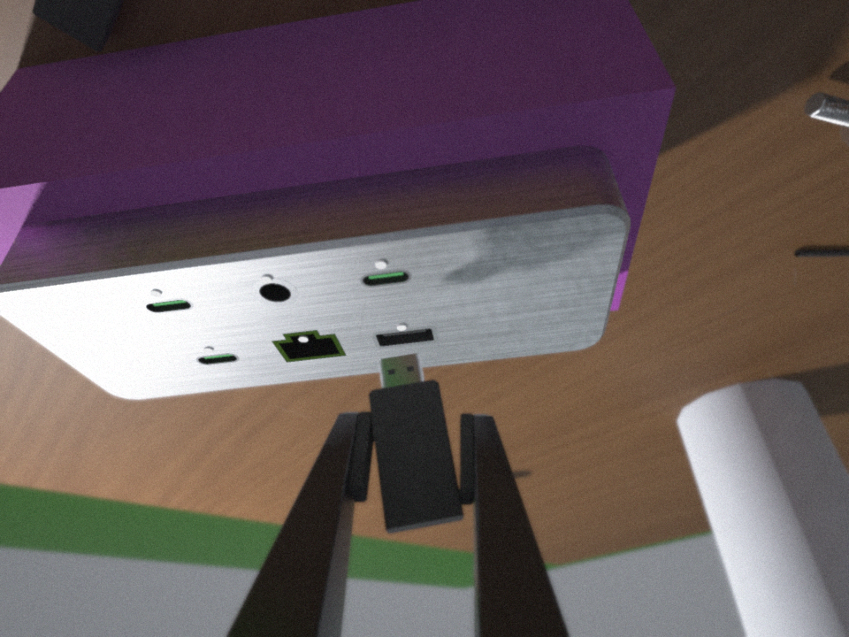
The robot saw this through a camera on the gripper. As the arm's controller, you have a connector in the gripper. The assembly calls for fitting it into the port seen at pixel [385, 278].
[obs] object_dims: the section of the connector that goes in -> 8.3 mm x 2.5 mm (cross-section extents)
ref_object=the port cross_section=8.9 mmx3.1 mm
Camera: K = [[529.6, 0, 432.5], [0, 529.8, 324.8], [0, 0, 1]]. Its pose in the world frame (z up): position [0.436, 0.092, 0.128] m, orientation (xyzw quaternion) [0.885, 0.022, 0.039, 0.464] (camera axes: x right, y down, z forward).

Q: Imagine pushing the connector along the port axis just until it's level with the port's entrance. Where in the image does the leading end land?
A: (398, 313)
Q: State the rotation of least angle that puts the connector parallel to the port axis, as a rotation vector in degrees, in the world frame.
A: [-7, -8, 0]
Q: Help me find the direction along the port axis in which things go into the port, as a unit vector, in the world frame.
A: [0.00, 0.00, -1.00]
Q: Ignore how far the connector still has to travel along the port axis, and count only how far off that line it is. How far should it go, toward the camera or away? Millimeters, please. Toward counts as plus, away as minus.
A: +11 mm
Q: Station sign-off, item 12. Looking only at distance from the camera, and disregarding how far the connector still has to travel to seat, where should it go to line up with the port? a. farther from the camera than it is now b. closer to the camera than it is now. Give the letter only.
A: b
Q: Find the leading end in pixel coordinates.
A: (398, 357)
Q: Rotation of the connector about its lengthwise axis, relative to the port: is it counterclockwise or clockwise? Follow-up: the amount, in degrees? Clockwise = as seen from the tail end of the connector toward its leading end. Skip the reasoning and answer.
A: 6 degrees clockwise
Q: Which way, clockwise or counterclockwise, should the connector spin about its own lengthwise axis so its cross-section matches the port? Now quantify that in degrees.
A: 6 degrees counterclockwise
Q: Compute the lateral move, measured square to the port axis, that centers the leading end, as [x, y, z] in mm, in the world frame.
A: [-2.6, 11.2, 0.0]
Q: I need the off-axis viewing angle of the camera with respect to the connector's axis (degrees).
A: 66
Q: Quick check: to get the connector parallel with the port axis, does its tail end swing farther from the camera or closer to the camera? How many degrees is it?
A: 7 degrees closer
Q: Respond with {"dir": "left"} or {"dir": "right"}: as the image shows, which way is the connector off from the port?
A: {"dir": "right"}
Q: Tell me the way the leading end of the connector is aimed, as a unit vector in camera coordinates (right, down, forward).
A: [-0.17, -0.88, 0.45]
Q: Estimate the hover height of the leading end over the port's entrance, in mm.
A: 11
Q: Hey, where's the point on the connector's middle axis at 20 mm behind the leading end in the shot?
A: (414, 458)
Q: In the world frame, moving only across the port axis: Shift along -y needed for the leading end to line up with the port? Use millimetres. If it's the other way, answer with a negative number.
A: -11
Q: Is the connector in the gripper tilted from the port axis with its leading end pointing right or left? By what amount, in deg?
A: 7 degrees left
